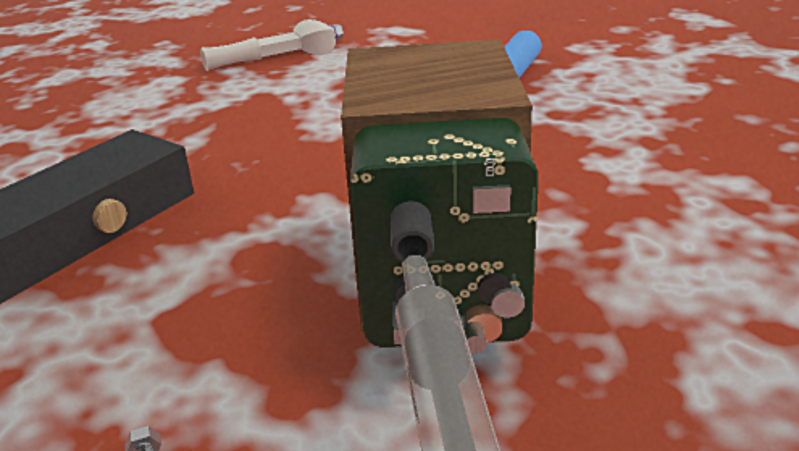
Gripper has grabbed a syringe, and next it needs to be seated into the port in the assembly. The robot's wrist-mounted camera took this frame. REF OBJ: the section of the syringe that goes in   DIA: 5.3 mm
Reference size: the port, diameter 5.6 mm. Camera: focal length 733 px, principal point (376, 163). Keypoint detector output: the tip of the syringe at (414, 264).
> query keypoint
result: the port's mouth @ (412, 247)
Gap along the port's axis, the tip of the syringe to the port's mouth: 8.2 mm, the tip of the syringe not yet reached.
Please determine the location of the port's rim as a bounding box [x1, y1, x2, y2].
[397, 234, 427, 260]

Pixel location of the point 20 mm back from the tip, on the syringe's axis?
(434, 344)

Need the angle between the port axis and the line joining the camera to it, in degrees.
34

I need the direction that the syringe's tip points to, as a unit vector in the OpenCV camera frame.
[-0.10, -0.48, 0.87]

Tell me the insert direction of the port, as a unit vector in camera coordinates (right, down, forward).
[0.00, -0.46, 0.89]

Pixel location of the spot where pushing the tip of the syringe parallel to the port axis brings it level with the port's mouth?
(412, 238)

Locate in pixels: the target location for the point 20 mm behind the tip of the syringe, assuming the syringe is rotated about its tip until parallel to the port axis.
(420, 343)

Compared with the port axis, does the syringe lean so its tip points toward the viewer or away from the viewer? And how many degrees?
2 deg toward

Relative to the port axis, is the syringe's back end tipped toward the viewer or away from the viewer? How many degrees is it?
2 deg away

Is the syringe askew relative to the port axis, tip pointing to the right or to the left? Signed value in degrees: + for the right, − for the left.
-6

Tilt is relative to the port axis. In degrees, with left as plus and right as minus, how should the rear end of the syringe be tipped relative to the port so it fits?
+6°

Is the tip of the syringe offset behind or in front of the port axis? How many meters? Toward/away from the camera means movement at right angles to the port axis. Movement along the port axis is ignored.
0.0020 m in front

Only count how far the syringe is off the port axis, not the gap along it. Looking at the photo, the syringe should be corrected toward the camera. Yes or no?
No

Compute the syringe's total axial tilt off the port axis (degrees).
6
